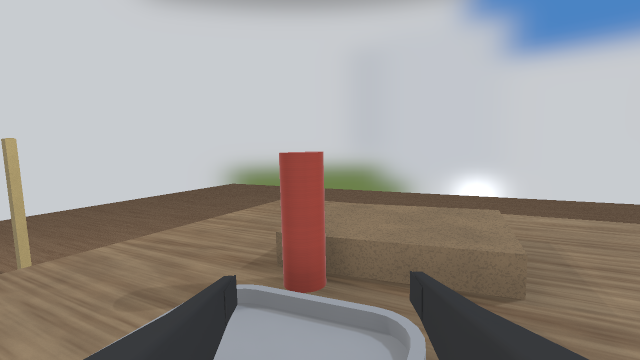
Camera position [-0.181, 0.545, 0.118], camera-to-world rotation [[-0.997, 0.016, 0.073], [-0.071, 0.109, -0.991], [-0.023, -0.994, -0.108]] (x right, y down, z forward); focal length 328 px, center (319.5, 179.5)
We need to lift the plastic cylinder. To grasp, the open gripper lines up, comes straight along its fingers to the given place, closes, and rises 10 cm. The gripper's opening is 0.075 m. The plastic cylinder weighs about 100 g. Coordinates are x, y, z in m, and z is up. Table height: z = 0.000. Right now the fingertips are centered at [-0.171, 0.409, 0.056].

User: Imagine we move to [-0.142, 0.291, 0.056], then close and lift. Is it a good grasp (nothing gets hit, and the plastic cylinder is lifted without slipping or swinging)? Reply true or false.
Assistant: false

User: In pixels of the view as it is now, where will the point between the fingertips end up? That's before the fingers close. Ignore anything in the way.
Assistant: [295, 222]

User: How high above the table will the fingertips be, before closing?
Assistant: 0.056 m
